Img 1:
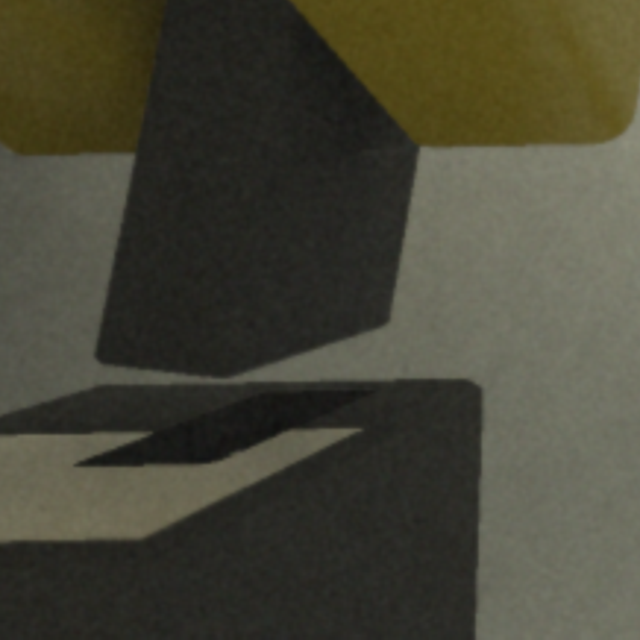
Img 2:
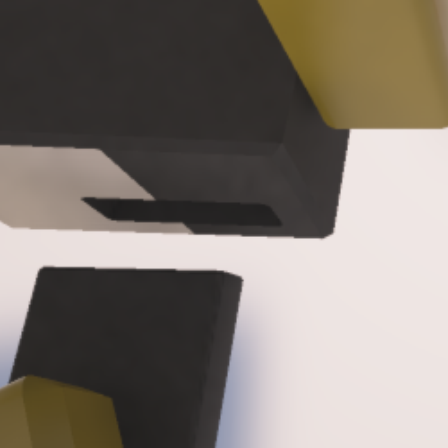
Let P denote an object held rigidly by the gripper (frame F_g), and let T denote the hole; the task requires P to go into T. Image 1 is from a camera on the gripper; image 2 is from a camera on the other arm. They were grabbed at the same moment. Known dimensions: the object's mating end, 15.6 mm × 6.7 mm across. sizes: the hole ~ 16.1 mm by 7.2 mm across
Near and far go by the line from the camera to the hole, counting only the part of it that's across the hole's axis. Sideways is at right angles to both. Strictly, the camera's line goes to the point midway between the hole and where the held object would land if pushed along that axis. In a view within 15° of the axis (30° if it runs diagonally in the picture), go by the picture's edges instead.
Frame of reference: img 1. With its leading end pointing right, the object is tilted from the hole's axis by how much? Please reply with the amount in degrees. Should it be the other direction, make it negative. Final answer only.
-6.9
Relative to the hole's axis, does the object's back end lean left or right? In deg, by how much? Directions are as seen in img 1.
6.9° right
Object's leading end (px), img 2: (146, 271)
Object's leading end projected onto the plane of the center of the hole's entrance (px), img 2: (161, 219)
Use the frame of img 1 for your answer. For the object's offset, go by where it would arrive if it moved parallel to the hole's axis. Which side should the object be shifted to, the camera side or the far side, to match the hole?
The far side, 3.9 mm.
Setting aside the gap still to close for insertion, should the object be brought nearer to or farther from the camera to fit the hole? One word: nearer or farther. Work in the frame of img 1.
farther
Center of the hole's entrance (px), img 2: (186, 212)
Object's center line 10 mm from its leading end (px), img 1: (293, 150)
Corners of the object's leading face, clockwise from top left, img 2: (36, 265), (224, 269), (245, 276), (73, 273)
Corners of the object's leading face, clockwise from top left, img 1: (85, 364), (280, 312), (393, 325), (227, 381)
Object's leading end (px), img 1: (256, 342)
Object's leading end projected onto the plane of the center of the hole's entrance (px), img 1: (251, 438)
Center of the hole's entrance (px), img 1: (240, 424)
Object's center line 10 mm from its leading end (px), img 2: (120, 394)
